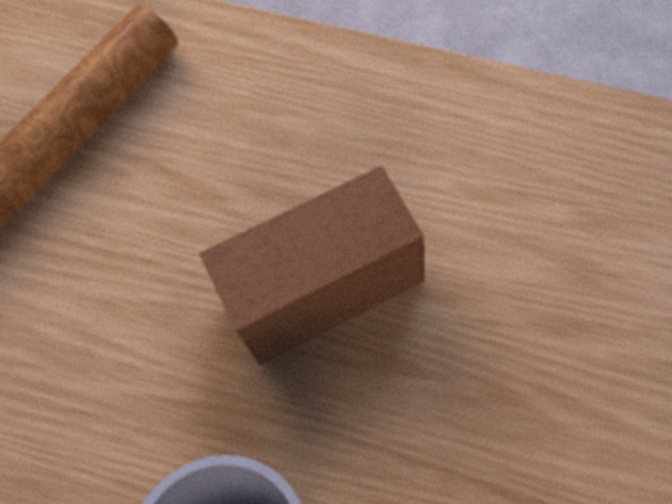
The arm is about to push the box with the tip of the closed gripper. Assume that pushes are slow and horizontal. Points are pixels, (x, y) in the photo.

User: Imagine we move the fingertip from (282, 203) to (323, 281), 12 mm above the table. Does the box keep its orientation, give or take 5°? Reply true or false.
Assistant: true

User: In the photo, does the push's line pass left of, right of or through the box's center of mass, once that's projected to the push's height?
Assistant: Through it

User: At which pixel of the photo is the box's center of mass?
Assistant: (319, 268)

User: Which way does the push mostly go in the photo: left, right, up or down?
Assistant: down
